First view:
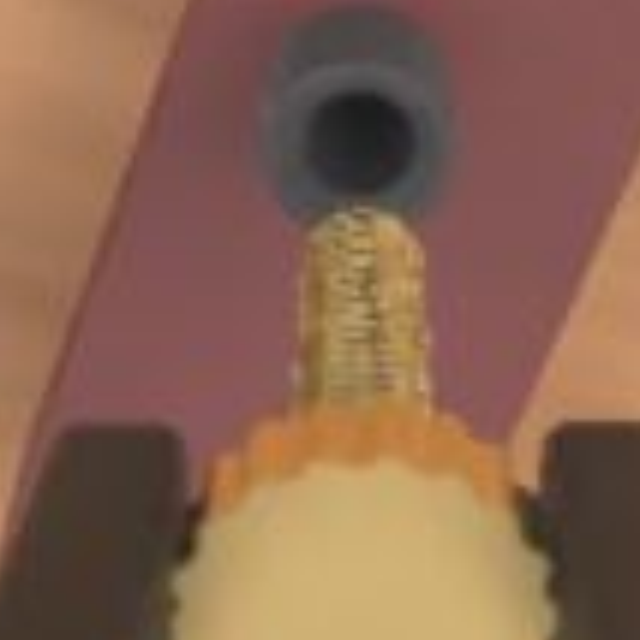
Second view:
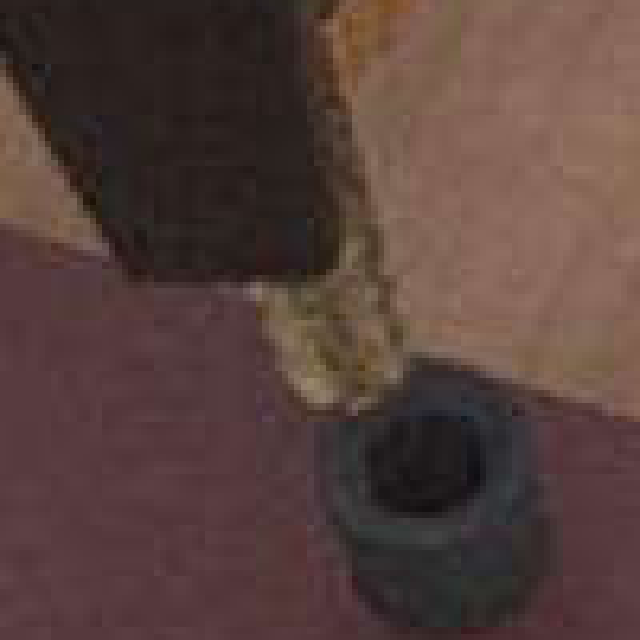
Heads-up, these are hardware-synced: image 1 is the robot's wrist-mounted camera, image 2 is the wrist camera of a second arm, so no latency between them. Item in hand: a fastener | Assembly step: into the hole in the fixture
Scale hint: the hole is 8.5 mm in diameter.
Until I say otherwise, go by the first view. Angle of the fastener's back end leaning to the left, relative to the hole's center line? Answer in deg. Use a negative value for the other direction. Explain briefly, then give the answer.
Tip at (362, 259)
30 mm back along its center line: (363, 514)
If it were straight, that would be at (363, 514)
The difference has a component of 0.0 px to the right
At about 18.8 px/mm, that's 0.0 / 18.8 = 0.0 mm
Its back end leans asin(0.0 / 30) = 0° that way
So: 0
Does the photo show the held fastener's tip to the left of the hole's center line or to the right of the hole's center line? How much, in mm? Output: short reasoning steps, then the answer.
Tip at (362, 259), hole at (359, 153)
Gap along the axis ≈ 11.0 mm
Pushed straight in, it lands at (362, 190)
Its miss has a component of 3.7 px to the right
Scale that way ≈ 13.84 px/mm
Offset = 3.7 / 13.84 = 0.3 mm
So: right, 0.3 mm
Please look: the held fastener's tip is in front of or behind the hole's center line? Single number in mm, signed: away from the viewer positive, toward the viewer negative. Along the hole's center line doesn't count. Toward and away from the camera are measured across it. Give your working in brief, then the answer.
The first view: tip at (362, 259), hole at (359, 153)
The second view: tip at (348, 358), hole at (422, 449)
Let g be the gap along the axis, d the offset away from the first view's camera, and s the offset to the right in the first view
s ≈ 0.3 mm
In the first view it looks 7.2 mm out along the axis: 0.41 g + 0.91 d = 7.2
In the second view it looks 6.6 mm out along the axis: 0.55 g + 0.24 d - 0.8 s = 6.6
Solving: g = 11.2 mm, d = 2.9 mm
So: 2.9
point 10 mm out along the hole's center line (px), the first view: (359, 213)
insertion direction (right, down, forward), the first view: [-0.03, -0.33, 0.94]
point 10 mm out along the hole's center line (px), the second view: (399, 363)
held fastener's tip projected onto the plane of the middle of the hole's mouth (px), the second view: (377, 453)
